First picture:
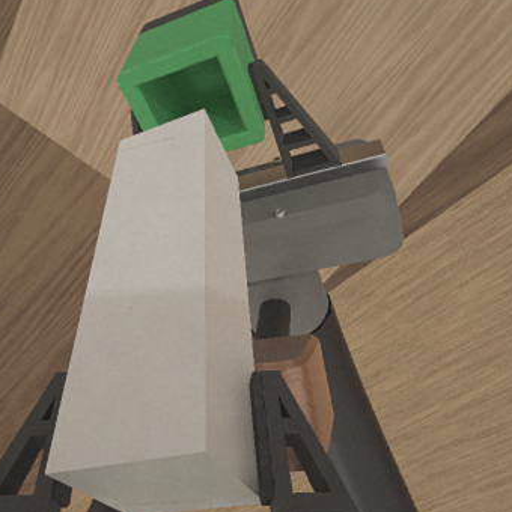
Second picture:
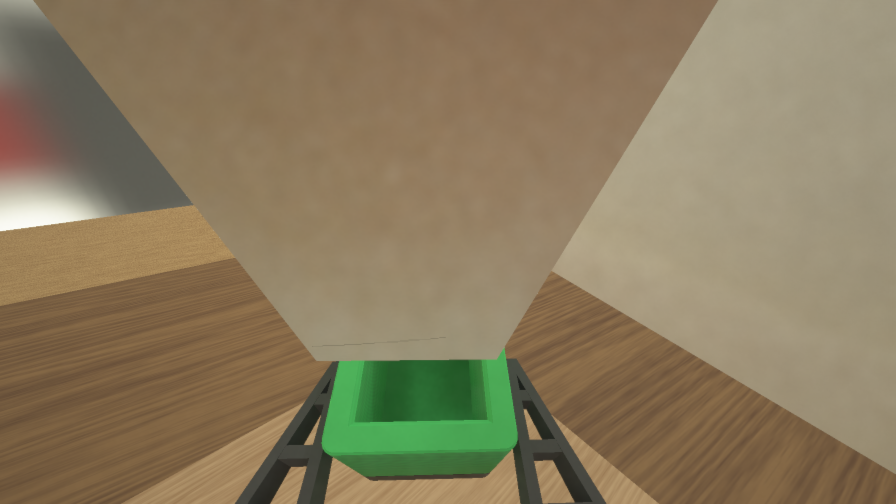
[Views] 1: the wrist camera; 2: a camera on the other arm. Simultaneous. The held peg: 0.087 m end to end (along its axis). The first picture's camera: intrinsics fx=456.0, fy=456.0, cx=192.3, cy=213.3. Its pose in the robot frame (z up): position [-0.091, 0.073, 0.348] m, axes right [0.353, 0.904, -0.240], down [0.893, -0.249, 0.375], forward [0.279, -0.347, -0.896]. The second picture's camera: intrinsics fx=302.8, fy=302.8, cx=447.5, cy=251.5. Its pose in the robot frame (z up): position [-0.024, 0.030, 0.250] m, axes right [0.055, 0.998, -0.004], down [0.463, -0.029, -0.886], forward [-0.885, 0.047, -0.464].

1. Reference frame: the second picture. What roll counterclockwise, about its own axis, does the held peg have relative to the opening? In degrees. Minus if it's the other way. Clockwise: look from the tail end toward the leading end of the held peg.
1

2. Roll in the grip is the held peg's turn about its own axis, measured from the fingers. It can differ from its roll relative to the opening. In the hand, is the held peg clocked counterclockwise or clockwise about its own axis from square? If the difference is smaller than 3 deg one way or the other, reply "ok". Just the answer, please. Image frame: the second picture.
counterclockwise

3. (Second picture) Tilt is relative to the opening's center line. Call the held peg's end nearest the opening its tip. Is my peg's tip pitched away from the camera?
Yes.

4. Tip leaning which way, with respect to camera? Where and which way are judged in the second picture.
Away from the camera.

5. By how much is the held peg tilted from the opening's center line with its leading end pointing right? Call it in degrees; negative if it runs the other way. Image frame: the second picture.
-3

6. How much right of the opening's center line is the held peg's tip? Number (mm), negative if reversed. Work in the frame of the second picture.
-0.6
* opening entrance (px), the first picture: (192, 110)
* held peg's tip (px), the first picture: (180, 160)
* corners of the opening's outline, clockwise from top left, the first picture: (136, 86), (217, 57), (246, 132), (172, 154)
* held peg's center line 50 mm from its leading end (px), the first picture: (172, 299)
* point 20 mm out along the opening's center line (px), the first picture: (186, 141)
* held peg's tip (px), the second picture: (412, 283)
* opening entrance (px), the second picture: (423, 354)
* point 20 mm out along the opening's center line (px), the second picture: (418, 312)
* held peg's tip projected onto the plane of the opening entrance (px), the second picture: (420, 355)
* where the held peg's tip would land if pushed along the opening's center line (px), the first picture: (191, 110)
